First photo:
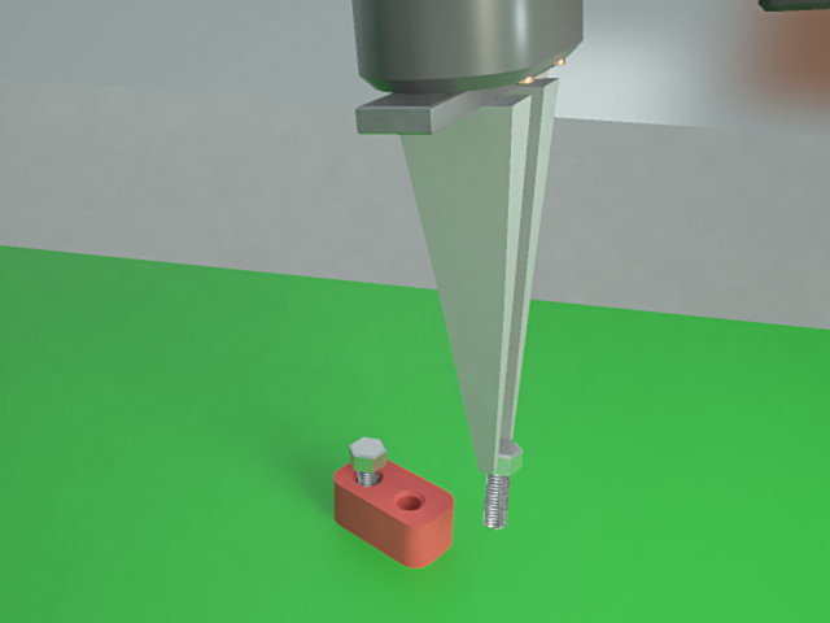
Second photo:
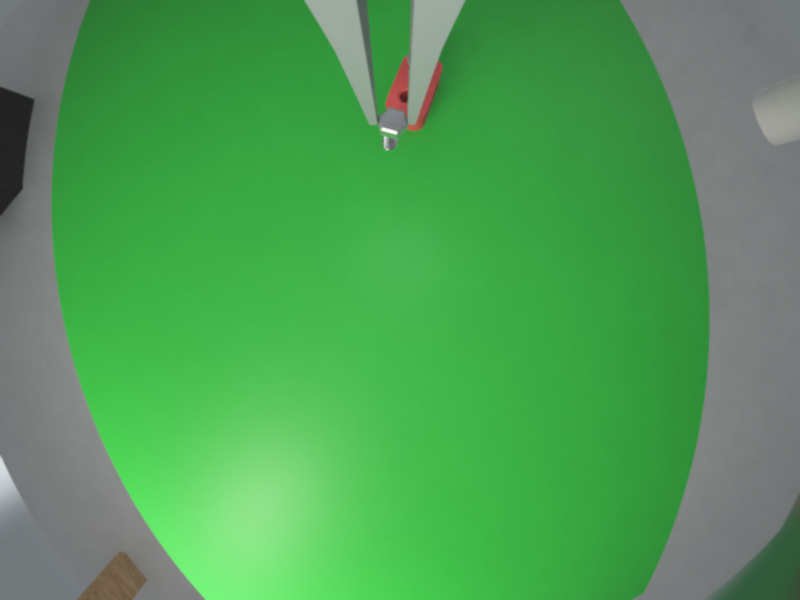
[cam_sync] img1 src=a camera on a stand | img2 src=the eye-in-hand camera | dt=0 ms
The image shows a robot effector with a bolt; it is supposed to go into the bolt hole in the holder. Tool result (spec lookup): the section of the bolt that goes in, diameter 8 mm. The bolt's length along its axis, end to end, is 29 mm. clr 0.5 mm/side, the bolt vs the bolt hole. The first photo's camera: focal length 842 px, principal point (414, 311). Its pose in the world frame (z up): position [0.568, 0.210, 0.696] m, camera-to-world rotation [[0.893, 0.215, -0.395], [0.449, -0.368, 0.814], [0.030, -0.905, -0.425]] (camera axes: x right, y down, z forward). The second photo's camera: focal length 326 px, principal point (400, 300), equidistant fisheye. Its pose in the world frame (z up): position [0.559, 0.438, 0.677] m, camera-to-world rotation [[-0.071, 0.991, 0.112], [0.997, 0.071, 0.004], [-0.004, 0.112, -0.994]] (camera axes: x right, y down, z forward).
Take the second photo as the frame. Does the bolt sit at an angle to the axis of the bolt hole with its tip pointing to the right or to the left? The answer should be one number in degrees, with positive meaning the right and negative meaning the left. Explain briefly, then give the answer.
Tip at (389, 143)
20 mm back along its center line: (391, 128)
If it were straight, that would be at (388, 129)
The difference has a component of 3.8 px to the right
At about 2.14 px/mm, that's 3.8 / 2.14 = 1.8 mm
Its rear end leans asin(1.8 / 20) = 5° that way, so its tip points to the left
Answer: -5

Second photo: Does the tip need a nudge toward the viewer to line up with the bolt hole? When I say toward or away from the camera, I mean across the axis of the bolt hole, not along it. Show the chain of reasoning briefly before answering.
The second photo: tip at (389, 143), bolt hole at (407, 95)
The first photo: tip at (494, 523), bolt hole at (409, 500)
Let g be the gap along the axis, d the offset away from the second photo's camera, and s the offset to the right in the second photo
s ≈ -10.4 mm
In the second photo it looks -26.5 mm out along the axis: 0.49 g + 0.87 d + 0.05 s = -26.5
In the first photo it looks -6.6 mm out along the axis: 0.79 g + 0.22 d + 0.57 s = -6.6
Solving: g = 8.9 mm, d = -34.8 mm
Answer: No
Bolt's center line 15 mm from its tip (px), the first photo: (497, 484)
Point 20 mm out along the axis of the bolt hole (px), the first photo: (410, 454)
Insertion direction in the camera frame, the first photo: [-0.03, 0.90, 0.43]
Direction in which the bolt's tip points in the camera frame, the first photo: [-0.04, 0.94, 0.34]
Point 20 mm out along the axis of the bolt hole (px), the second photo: (408, 78)
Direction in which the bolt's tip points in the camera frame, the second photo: [-0.08, -0.09, 0.99]
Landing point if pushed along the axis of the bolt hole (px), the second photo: (390, 149)
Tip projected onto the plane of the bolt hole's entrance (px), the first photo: (492, 544)

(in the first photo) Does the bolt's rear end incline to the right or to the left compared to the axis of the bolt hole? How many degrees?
0°
